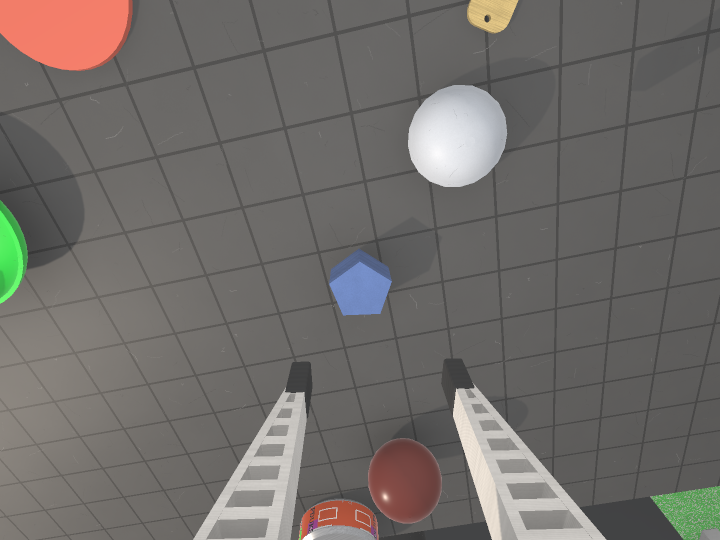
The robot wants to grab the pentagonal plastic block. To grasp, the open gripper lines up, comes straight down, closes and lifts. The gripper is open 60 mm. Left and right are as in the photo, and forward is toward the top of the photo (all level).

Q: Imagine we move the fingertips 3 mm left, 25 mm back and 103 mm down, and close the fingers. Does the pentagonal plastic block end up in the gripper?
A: Yes.

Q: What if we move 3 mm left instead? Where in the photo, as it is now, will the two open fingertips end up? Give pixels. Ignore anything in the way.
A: (305, 374) and (436, 371)

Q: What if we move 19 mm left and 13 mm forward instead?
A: (266, 351) and (401, 349)

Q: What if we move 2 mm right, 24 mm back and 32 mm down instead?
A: (322, 370) and (428, 368)

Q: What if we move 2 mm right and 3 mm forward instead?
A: (315, 370) and (446, 367)
